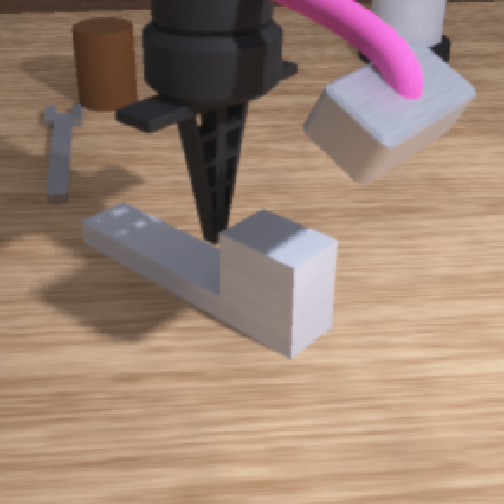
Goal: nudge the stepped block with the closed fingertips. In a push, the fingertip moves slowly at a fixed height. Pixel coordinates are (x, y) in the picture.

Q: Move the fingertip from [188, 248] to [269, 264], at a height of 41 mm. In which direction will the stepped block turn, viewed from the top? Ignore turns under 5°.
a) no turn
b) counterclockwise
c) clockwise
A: b
